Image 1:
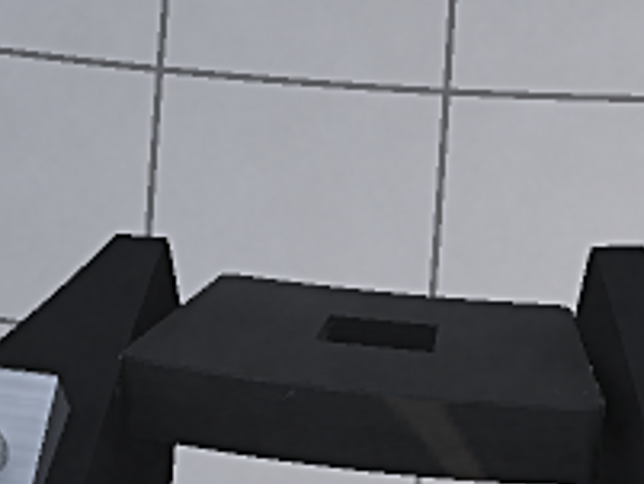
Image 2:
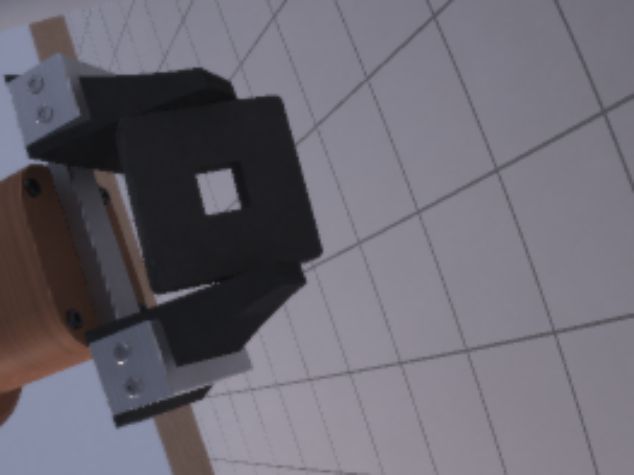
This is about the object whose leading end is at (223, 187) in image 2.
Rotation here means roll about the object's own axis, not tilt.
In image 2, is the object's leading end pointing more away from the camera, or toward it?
Toward

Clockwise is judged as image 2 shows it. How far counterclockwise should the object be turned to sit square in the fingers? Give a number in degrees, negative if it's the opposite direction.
5
